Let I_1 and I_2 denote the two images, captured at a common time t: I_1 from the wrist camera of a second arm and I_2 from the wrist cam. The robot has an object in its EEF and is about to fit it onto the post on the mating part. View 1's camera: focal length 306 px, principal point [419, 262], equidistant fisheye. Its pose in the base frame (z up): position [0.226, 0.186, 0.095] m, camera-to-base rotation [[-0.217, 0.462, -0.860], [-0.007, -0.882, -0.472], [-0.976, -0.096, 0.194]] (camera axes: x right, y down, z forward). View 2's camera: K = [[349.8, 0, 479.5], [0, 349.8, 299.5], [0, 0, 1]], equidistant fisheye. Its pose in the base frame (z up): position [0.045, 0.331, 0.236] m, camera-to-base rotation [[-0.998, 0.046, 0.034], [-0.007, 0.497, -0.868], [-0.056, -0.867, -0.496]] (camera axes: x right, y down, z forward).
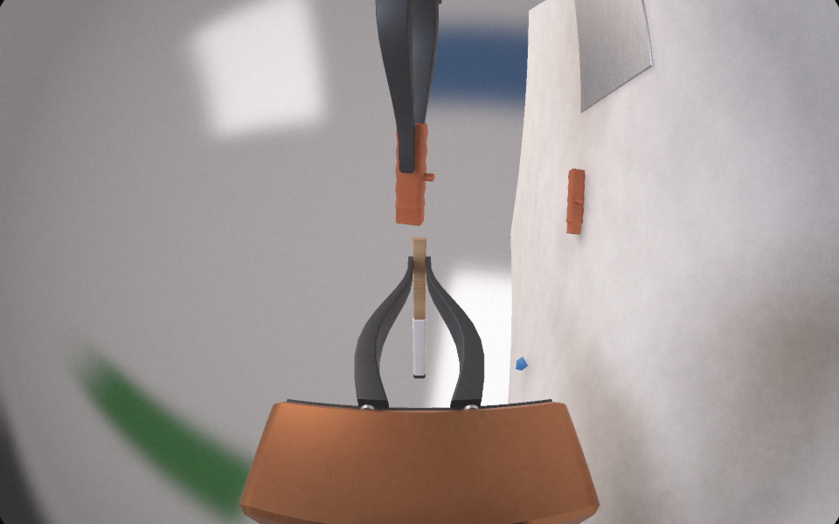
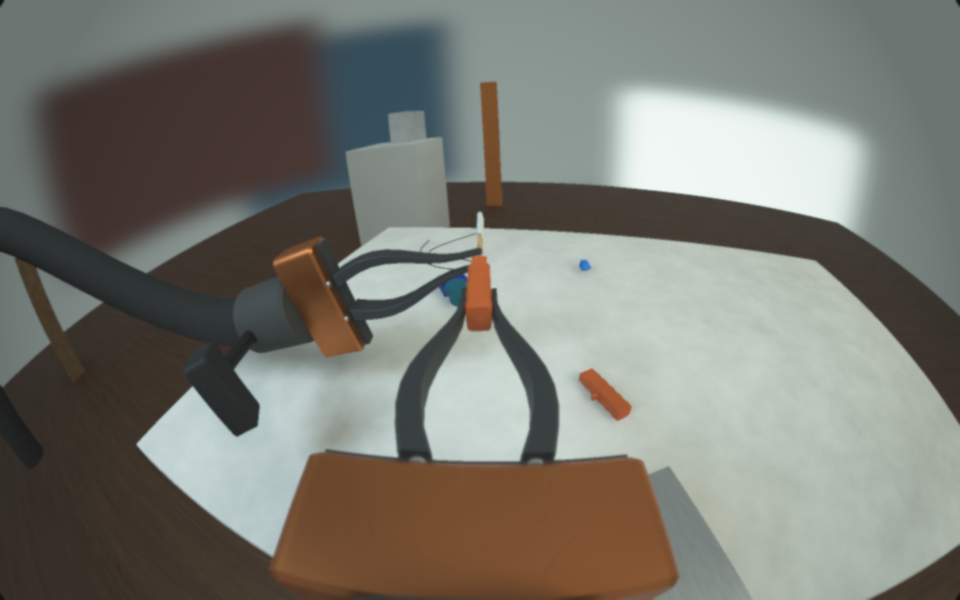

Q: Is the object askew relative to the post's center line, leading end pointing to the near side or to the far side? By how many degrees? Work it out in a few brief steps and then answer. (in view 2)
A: If it were straight, the object would be seen about 25° from end-on
It's seen about 27° from end-on
Its rear end leans 27 - 25 = 2° to the far side, so its leading end points to the near side
Answer: Near side, 2 degrees
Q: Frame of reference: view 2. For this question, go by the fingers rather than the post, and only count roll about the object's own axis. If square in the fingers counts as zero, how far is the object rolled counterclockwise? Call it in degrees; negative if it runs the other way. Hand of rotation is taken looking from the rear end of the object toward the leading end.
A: 3
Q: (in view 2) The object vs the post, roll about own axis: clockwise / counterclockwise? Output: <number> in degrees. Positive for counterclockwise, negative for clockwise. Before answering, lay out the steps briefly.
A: Across its leading end, its midline runs from [471, 266] to [486, 266]
Matched to the post, that would run from [472, 268] to [486, 264]
So it's rolled about 14° clockwise
Answer: -14
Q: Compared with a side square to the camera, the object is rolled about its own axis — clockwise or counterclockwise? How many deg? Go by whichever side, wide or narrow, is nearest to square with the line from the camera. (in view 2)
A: Counterclockwise, 2 degrees
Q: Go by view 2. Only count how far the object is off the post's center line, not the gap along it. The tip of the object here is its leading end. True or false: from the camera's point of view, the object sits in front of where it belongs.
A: True
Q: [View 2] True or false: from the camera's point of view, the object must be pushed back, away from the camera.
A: True
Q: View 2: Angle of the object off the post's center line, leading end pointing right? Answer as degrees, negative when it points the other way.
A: 0
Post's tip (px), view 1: [419, 238]
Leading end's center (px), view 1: [409, 221]
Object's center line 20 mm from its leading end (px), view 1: [410, 191]
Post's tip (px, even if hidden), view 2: [479, 268]
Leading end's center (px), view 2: [479, 266]
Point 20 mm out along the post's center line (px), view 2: [479, 281]
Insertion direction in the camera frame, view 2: [0.01, -0.50, 0.86]
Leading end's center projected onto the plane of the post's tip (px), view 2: [479, 260]
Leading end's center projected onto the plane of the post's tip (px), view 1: [410, 237]
